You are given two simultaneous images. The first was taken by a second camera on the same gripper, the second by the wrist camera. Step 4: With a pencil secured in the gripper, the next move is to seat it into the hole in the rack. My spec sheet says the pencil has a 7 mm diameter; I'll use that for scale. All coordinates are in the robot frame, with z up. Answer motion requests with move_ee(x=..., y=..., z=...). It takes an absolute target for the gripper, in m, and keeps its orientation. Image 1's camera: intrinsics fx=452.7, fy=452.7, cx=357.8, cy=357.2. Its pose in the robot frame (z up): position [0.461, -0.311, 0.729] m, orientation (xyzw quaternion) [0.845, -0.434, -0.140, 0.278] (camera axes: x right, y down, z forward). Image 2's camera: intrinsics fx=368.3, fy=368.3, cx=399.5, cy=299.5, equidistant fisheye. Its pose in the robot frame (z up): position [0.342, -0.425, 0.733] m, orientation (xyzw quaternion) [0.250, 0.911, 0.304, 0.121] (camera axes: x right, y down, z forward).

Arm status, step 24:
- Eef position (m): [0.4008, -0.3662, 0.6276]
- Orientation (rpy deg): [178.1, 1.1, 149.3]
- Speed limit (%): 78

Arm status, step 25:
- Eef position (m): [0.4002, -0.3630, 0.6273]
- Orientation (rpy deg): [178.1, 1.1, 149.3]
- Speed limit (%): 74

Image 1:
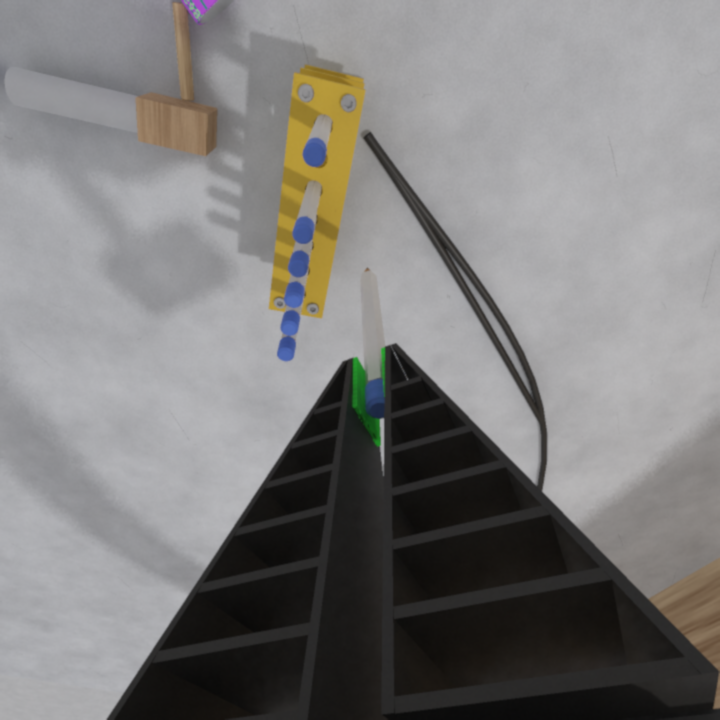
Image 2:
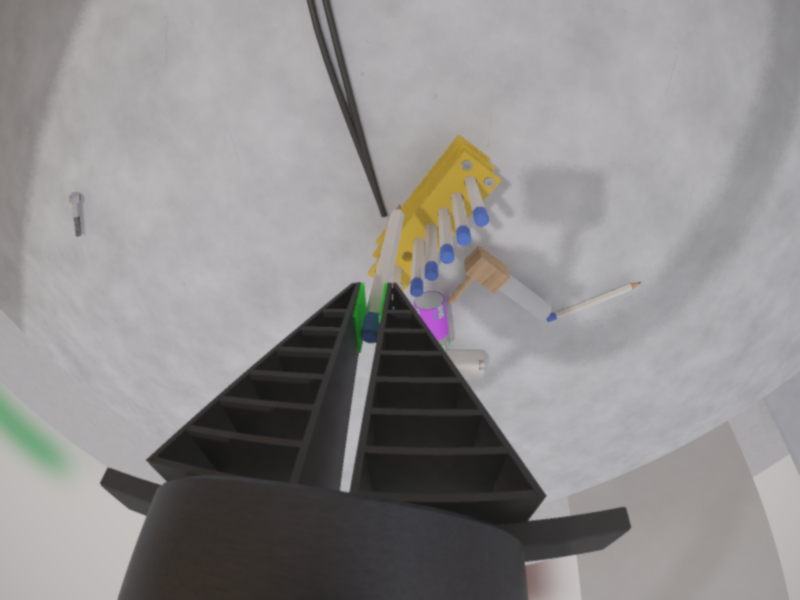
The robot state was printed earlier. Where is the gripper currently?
[0.4002, -0.3630, 0.6273]
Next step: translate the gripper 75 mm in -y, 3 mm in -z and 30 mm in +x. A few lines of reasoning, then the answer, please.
Now at [0.4002, -0.3630, 0.6273]
Move by [0.0300, -0.0750, -0.0030]
x: 0.4002 + 0.0300 = 0.4302
y: -0.3630 - 0.0750 = -0.4380
z: 0.6273 - 0.0030 = 0.6243
Answer: move_ee(x=0.4302, y=-0.4380, z=0.6243)
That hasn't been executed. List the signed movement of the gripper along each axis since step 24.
[-0.0006, 0.0032, -0.0003]
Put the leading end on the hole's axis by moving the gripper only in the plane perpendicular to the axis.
move_ee(x=0.4209, y=-0.3231, z=0.6273)
